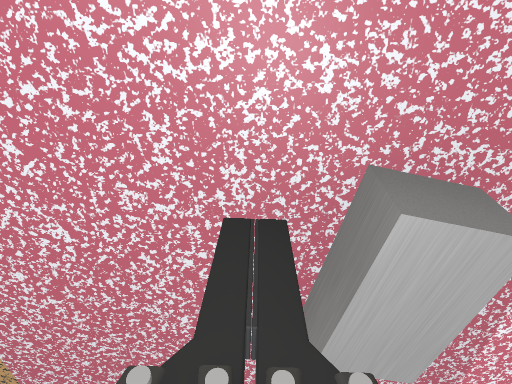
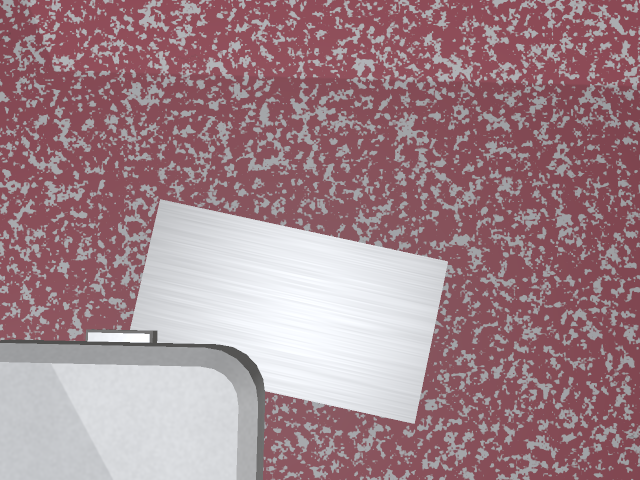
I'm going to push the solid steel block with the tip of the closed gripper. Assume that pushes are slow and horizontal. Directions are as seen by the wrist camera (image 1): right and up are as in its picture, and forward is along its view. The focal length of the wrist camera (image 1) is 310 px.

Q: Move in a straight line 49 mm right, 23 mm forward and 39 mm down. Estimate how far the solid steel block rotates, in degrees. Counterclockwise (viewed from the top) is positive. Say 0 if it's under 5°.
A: 30

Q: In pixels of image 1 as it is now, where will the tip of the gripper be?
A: (365, 315)

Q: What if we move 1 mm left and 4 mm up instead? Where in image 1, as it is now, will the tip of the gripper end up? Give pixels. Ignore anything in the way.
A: (251, 223)
